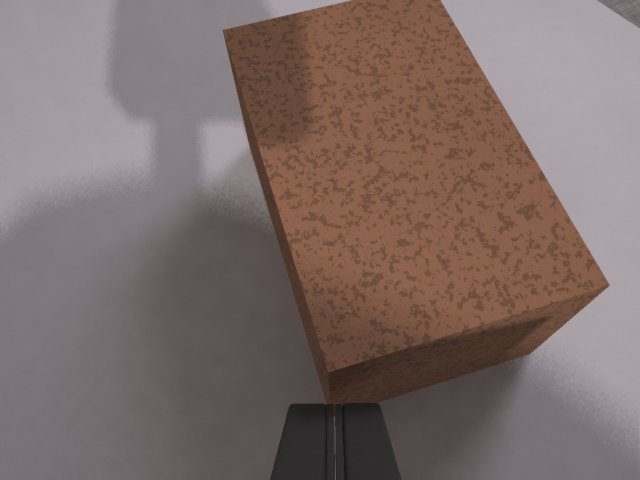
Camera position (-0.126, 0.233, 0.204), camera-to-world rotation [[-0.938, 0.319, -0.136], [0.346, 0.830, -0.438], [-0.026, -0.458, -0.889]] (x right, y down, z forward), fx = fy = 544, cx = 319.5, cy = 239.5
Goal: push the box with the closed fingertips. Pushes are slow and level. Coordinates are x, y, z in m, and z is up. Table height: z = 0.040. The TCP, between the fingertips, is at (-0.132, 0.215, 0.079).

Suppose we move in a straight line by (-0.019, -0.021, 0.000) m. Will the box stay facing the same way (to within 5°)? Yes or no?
Yes

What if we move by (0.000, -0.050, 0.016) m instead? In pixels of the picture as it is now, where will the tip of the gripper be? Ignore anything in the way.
(257, 201)

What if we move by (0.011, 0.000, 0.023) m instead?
(274, 425)
